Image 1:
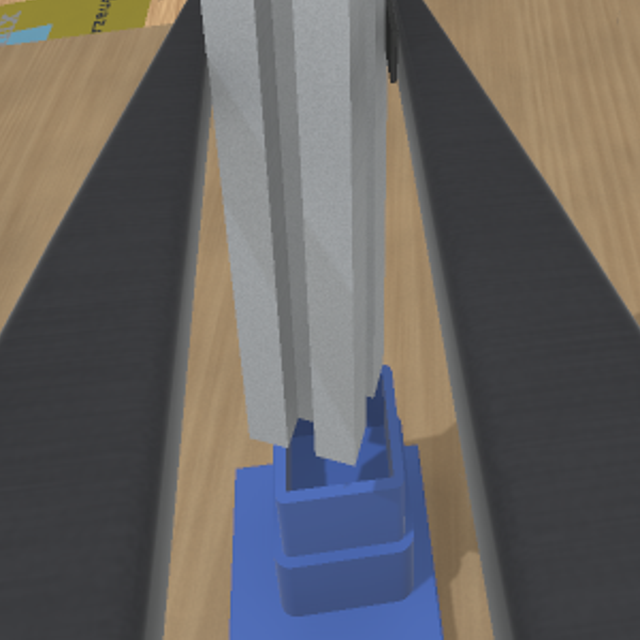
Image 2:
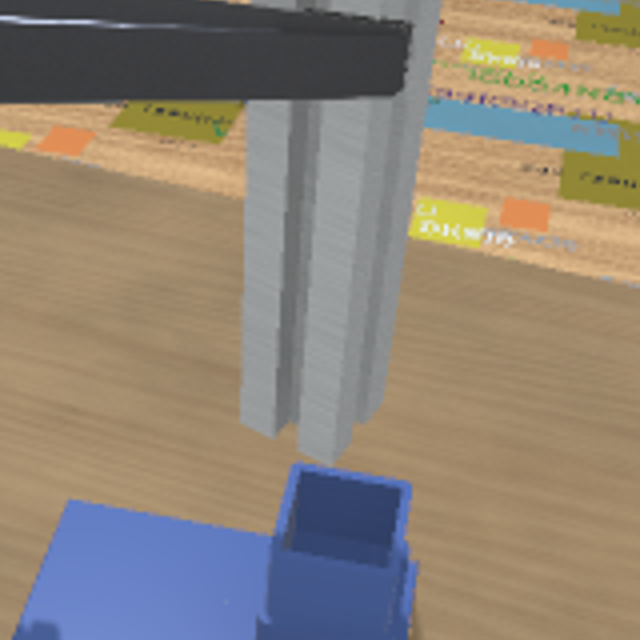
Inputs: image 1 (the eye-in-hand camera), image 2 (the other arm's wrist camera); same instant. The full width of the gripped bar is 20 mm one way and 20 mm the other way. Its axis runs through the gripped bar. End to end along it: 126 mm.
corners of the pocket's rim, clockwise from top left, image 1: [285, 386], [382, 373], [393, 476], [285, 491]

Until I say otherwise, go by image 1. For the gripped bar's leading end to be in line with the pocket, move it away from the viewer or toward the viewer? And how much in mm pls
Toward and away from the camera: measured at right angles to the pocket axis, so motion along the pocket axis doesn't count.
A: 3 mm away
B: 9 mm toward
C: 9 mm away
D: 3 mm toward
C
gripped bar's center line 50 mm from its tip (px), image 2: [330, 201]
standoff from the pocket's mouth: 26 mm
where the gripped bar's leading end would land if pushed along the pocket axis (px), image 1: [325, 474]
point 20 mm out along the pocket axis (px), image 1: [332, 372]

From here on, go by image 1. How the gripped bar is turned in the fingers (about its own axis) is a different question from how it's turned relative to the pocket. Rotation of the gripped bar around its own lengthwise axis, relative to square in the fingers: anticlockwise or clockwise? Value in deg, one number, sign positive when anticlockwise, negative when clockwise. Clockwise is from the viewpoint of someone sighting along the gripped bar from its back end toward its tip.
-21
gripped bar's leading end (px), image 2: [312, 412]
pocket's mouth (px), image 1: [337, 429]
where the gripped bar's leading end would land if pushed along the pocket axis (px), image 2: [304, 500]
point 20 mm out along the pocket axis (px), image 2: [351, 452]
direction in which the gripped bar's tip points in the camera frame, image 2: [-0.01, 0.63, 0.77]

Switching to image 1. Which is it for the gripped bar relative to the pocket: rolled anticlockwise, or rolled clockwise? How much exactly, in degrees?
clockwise, 21°

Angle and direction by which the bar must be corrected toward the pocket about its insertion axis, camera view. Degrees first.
21° counterclockwise
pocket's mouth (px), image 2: [342, 517]
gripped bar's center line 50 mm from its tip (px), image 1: [310, 216]
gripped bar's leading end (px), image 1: [319, 398]

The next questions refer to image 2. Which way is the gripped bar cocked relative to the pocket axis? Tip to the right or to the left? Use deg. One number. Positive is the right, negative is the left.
0
